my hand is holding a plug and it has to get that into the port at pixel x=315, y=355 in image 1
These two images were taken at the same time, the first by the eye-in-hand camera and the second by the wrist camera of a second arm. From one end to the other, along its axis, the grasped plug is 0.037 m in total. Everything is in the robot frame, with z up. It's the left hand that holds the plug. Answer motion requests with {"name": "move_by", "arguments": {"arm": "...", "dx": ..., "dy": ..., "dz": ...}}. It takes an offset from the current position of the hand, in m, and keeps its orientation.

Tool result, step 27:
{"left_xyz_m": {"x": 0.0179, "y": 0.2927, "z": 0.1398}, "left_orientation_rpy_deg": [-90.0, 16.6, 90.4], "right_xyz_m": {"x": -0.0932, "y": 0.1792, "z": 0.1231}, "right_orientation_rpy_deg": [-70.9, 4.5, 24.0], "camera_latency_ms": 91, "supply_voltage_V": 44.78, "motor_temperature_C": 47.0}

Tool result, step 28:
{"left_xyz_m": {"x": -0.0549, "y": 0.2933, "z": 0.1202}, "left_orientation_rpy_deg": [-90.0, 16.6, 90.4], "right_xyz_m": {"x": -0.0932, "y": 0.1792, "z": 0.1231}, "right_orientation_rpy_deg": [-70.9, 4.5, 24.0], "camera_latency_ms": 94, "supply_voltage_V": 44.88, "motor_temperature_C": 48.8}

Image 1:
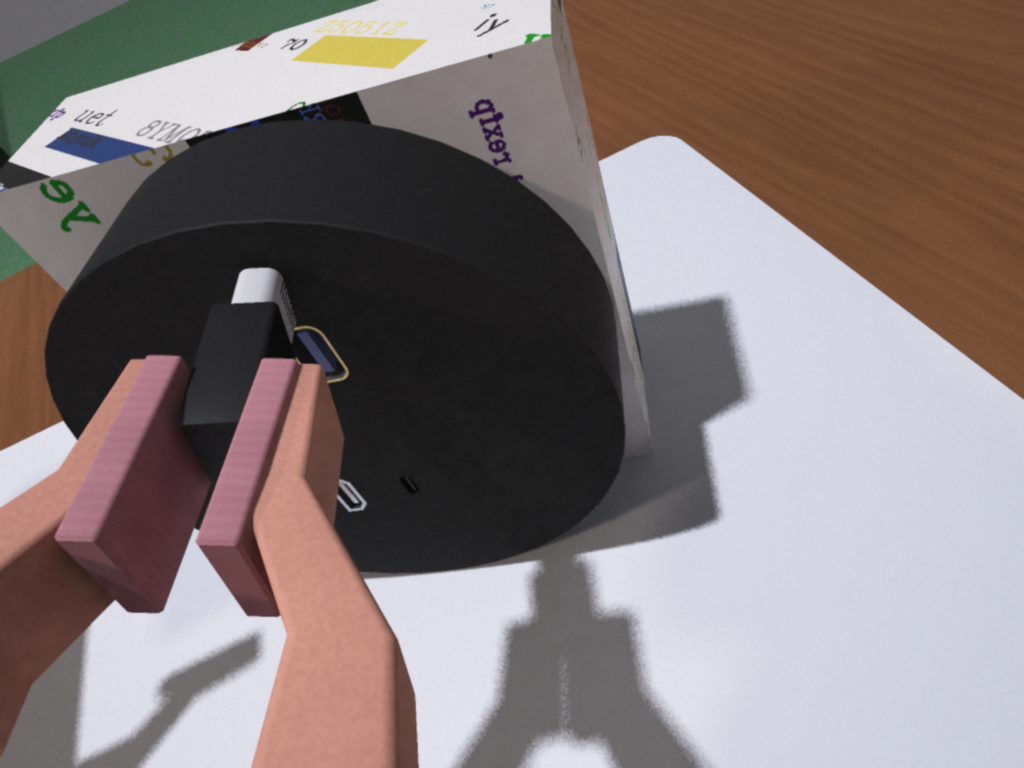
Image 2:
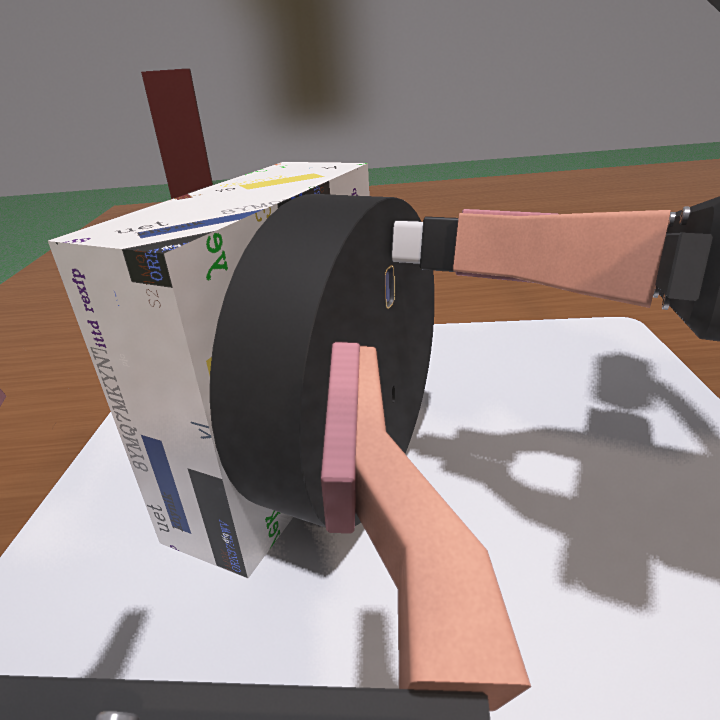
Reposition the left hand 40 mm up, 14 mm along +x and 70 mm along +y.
{"name": "move_by", "arguments": {"arm": "left", "dx": 0.0140, "dy": 0.0700, "dz": 0.0400}}

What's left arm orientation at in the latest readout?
[-90.0, 16.6, 90.4]
